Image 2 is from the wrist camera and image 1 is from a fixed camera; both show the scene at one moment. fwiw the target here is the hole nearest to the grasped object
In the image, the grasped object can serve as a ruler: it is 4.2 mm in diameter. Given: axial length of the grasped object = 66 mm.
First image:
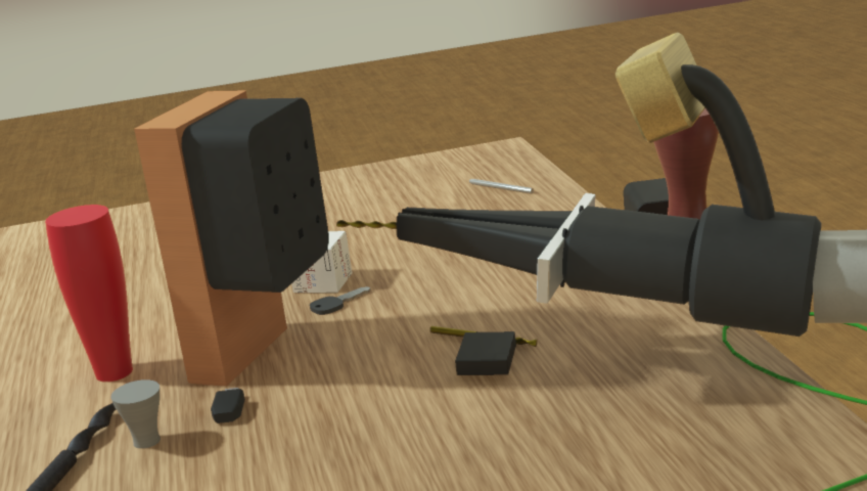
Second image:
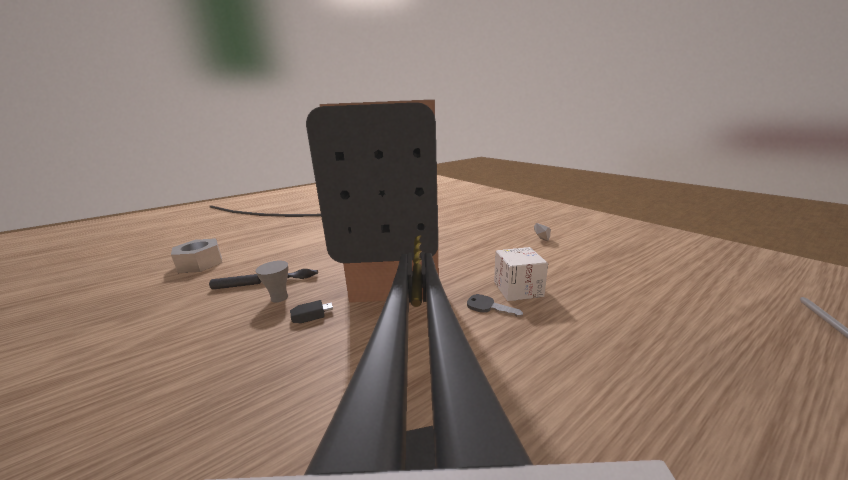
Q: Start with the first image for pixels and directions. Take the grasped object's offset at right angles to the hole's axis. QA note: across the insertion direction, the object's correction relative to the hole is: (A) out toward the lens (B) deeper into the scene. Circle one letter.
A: B

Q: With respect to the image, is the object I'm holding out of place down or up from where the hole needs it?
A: down

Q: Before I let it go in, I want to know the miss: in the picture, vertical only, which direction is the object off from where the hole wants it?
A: Down
